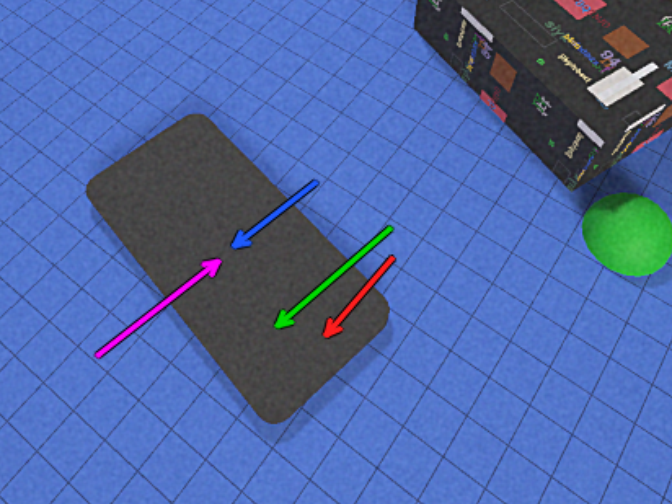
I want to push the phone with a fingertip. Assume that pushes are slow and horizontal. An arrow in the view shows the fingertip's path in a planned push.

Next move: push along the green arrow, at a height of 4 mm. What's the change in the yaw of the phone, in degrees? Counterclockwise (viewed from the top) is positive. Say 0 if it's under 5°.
-28
